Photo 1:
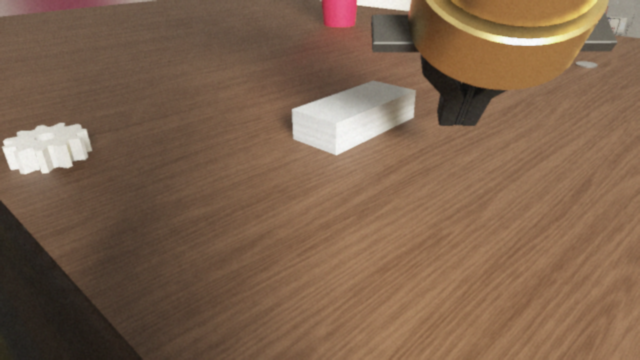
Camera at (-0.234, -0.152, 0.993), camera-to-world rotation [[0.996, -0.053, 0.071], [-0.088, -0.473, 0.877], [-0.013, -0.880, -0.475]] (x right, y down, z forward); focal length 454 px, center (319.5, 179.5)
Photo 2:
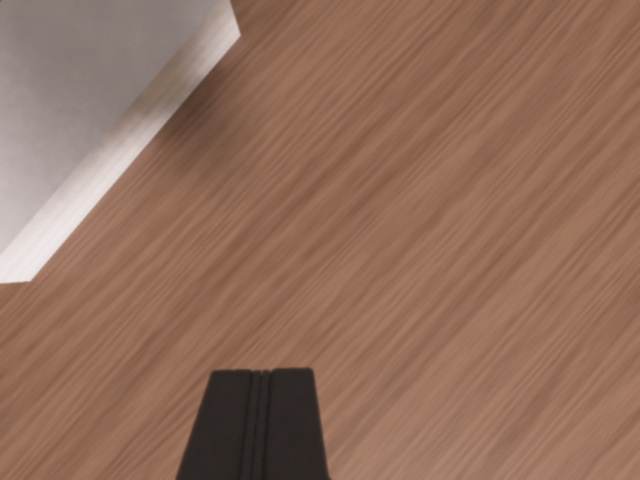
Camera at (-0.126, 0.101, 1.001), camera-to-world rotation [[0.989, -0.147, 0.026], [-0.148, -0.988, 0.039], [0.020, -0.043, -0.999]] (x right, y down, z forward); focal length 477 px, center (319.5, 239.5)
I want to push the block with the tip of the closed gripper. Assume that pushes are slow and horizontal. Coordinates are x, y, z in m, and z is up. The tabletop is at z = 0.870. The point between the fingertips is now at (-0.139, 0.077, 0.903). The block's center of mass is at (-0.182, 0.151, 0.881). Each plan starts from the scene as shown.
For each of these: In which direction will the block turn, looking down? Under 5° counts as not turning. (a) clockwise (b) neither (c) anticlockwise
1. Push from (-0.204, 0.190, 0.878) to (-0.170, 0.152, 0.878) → a
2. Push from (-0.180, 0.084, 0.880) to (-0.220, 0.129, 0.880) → a
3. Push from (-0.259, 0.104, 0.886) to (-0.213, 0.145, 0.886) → a
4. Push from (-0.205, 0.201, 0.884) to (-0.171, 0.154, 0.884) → a
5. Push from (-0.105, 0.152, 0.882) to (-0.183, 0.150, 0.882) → c
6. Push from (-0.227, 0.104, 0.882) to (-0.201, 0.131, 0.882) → b
